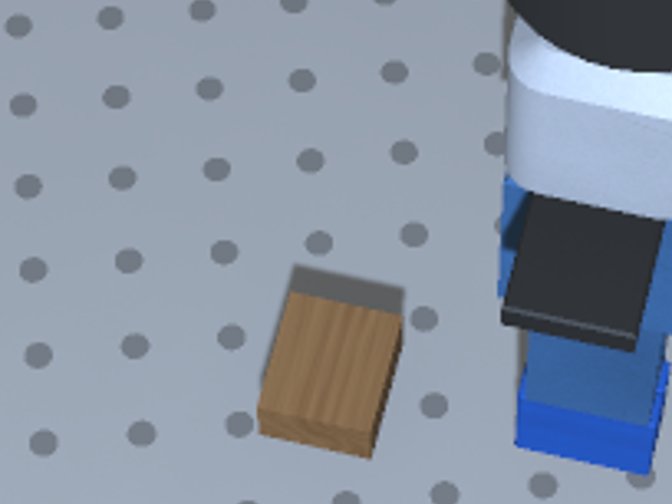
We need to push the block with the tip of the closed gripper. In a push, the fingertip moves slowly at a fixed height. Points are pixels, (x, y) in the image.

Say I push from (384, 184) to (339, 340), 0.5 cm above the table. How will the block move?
It slides along with almost no turn.
